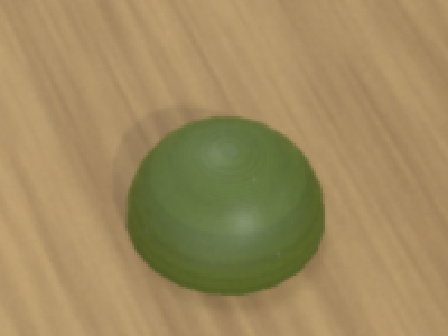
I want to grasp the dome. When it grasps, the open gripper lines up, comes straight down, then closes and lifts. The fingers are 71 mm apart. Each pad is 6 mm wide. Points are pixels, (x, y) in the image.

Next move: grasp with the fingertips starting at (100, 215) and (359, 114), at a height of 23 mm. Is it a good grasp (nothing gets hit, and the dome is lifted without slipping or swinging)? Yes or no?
No
